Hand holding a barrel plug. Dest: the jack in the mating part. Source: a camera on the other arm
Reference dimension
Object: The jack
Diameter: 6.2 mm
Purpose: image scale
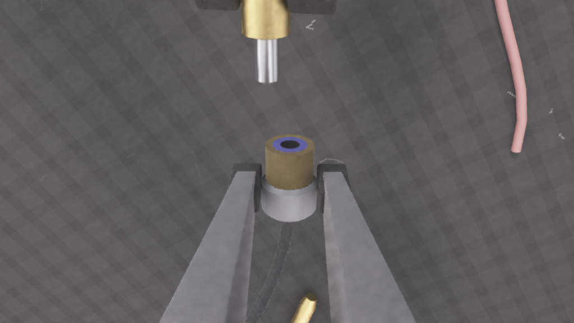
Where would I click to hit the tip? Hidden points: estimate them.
(267, 82)

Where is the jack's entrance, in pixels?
(290, 144)

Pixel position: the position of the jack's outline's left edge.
(280, 144)

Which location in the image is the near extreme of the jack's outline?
(290, 148)

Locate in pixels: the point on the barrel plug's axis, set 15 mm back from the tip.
(266, 13)

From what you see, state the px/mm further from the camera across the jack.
1.4

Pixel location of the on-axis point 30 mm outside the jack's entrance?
(291, 48)

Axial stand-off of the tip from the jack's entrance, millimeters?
29 mm

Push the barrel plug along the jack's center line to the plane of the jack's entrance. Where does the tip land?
(268, 189)

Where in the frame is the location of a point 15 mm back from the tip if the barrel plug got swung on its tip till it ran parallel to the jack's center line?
(266, 13)

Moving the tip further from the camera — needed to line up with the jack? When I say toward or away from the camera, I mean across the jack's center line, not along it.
Yes

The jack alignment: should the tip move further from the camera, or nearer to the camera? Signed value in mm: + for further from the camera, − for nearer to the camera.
27

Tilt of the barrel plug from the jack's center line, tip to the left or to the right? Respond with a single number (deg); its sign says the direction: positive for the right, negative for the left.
1

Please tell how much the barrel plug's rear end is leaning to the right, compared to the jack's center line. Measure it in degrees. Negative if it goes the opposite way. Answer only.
-1

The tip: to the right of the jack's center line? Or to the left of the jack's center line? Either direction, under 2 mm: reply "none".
Left

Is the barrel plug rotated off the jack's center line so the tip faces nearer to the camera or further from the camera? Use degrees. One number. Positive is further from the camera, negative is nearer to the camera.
1
